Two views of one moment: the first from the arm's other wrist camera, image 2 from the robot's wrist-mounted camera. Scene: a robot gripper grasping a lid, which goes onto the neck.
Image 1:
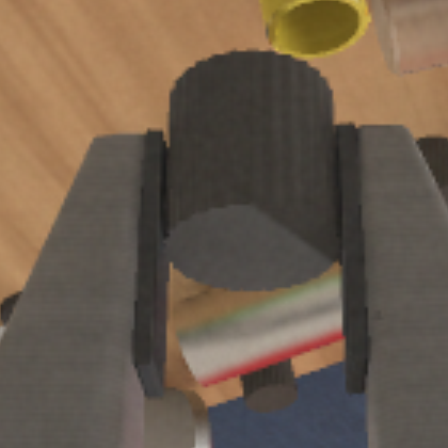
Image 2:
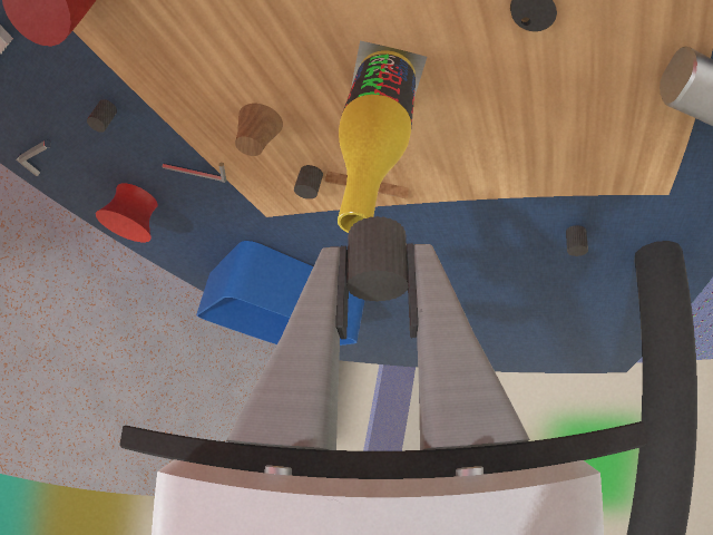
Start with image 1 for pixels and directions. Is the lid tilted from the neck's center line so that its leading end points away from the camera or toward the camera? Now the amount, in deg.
Away, 3 degrees
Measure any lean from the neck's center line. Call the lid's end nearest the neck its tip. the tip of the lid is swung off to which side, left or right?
right
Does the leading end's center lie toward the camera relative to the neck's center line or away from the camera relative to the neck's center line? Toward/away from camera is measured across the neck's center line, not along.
Away
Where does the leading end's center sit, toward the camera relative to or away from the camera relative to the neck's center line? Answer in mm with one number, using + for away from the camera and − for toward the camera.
2.0
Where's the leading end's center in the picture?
(251, 101)
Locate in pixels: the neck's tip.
(318, 27)
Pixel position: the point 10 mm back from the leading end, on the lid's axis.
(252, 189)
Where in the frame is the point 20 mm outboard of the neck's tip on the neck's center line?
(357, 204)
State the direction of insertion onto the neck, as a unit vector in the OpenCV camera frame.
[-0.11, -0.85, 0.51]
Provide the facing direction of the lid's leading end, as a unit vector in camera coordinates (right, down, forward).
[0.02, -0.84, 0.53]
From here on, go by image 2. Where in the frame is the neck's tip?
(354, 223)
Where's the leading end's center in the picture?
(377, 234)
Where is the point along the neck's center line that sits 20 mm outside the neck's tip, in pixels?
(342, 282)
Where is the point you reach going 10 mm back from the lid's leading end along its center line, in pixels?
(377, 265)
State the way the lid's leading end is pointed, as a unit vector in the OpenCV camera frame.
[0.02, -0.84, 0.53]
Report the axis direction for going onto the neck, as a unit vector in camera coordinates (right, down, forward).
[0.16, -0.82, 0.55]
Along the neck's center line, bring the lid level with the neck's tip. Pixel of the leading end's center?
(379, 219)
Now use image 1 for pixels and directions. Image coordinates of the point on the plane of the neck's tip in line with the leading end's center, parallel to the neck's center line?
(243, 55)
